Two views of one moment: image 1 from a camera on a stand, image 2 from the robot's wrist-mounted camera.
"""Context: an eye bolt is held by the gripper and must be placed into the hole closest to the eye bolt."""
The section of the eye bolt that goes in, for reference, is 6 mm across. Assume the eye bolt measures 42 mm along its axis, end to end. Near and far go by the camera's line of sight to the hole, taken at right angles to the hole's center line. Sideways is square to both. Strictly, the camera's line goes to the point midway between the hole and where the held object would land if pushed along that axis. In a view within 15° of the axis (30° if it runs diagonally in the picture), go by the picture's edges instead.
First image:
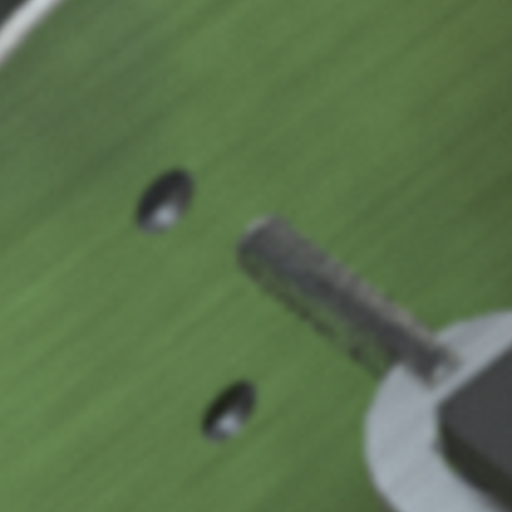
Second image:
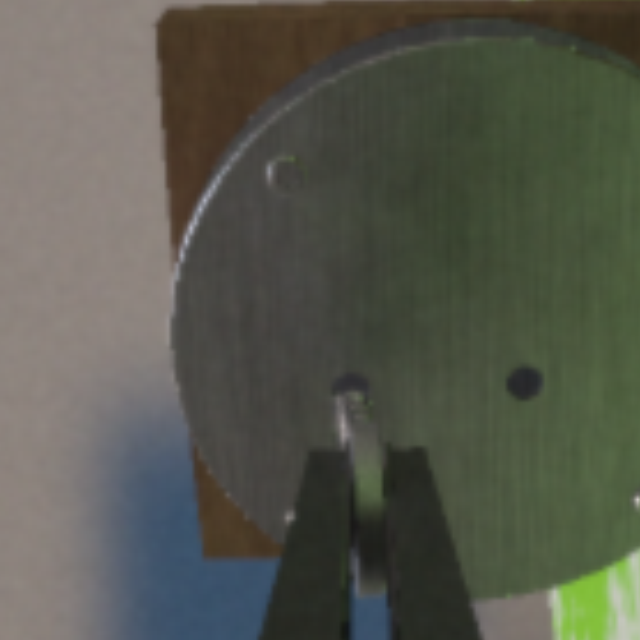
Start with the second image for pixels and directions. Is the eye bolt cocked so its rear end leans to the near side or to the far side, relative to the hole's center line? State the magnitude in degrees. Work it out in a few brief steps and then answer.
Tip at [351, 406]
30 mm back along its center line: [366, 507]
If it were straight, that would be at [352, 508]
The difference has a component of 0.5 px to the near side
At about 6.28 px/mm, that's 0.5 / 6.28 = 0.1 mm
Its rear end leans asin(0.1 / 30) = 0° that way
So: 0°
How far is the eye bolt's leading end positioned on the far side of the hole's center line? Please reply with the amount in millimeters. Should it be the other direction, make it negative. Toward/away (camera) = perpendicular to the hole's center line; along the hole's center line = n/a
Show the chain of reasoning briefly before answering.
The second image: tip at [351, 406], hole at [350, 390]
The first image: tip at [258, 242], hole at [164, 201]
Let g be the gap along the axis, d the offset away from the second image's camera, and s the offset to the right in the second image
s ≈ 0.0 mm
In the second image it looks 2.5 mm out along the axis: 0.45 g + 0.89 d = 2.5
In the first image it looks 7.9 mm out along the axis: 0.81 g - 0.25 d + 0.53 s = 7.9
Solving: g = 9.2 mm, d = -1.8 mm
So: -1.8
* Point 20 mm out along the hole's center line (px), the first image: [331, 322]
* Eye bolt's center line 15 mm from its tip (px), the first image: [386, 340]
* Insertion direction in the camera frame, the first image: [-0.77, -0.49, 0.41]
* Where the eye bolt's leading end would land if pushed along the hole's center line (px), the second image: [350, 379]
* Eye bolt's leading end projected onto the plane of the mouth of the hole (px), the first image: [182, 188]
